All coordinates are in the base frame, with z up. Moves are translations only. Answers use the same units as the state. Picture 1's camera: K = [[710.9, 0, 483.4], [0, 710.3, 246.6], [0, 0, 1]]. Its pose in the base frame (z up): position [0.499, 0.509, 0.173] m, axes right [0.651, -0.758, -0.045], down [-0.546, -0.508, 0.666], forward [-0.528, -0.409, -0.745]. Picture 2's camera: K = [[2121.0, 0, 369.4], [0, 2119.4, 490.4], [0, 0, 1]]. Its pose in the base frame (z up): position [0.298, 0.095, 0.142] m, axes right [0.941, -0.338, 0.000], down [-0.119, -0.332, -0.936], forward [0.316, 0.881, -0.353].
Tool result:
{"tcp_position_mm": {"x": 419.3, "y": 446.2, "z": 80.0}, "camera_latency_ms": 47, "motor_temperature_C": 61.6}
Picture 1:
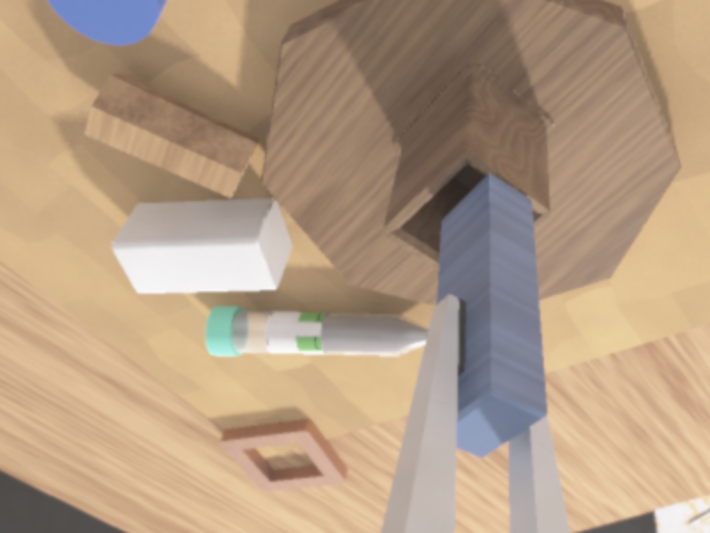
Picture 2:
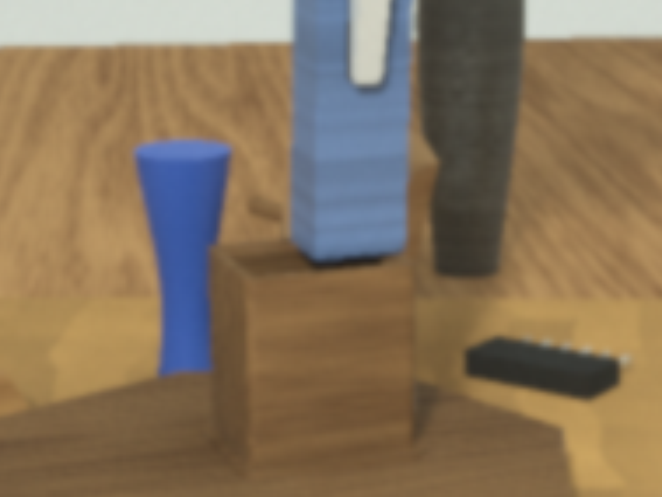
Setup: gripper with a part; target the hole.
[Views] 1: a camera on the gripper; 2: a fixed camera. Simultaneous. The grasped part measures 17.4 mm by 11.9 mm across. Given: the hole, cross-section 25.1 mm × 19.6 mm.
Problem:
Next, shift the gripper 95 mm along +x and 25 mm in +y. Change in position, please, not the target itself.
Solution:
{"x": 95.0, "y": 25.0, "z": 0.0}
